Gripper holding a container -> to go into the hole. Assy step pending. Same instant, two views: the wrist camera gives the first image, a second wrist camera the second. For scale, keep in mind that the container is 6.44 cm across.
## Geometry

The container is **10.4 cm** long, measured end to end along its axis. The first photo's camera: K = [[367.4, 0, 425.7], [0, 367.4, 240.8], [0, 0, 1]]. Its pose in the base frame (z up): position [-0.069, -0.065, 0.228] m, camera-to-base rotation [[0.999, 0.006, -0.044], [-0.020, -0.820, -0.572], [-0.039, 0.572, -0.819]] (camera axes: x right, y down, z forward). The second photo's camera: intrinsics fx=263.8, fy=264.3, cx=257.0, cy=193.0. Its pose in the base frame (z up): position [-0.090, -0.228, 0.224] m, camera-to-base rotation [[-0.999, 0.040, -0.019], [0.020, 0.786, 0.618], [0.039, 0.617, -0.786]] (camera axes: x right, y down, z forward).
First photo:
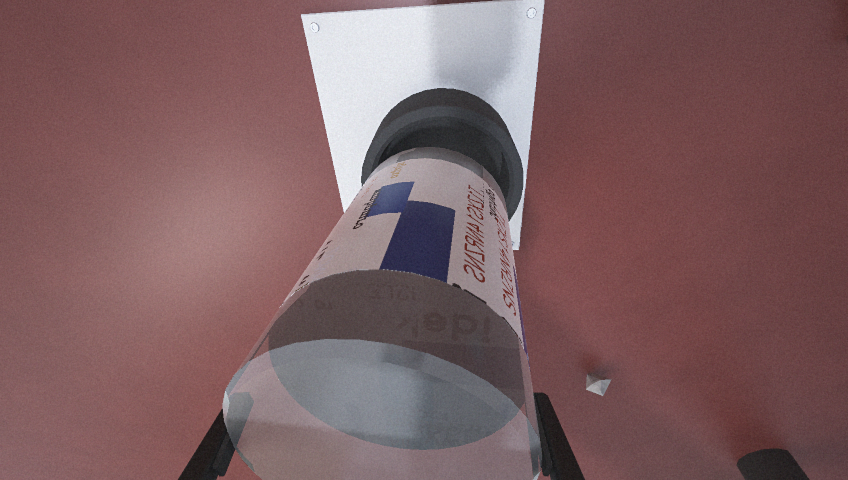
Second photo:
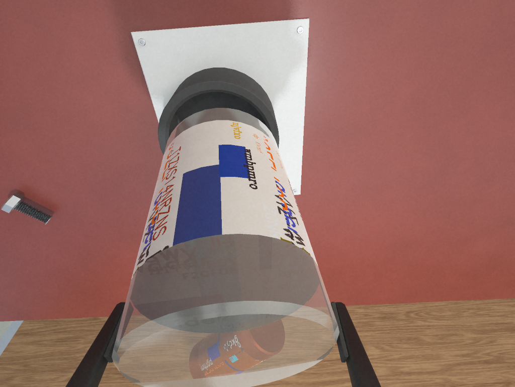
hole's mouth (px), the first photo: [441, 188]
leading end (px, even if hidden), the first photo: [432, 217]
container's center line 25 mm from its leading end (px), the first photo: [424, 248]
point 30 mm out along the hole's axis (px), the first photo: [441, 221]
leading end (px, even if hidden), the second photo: [223, 159]
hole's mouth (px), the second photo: [219, 144]
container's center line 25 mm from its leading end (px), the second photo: [224, 187]
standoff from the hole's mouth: 23.6 mm
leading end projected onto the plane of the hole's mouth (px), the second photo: [225, 140]
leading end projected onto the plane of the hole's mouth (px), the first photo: [433, 192]
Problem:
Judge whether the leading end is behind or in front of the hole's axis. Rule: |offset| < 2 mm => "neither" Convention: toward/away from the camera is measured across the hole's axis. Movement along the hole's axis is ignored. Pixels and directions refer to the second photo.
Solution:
in front
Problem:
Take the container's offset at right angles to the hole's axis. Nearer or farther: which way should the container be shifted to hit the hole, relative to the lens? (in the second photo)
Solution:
Farther
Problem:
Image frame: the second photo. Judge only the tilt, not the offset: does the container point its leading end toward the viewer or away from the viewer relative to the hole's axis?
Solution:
toward
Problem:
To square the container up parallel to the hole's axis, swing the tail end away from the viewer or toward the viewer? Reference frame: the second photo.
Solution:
toward
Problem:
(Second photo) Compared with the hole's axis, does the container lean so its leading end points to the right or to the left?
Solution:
left
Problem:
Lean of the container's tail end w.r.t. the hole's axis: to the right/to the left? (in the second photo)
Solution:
right
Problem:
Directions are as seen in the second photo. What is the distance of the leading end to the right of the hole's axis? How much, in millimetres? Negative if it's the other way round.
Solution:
3.5
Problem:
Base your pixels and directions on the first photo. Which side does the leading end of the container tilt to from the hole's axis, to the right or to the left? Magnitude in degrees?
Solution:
right, 5 degrees
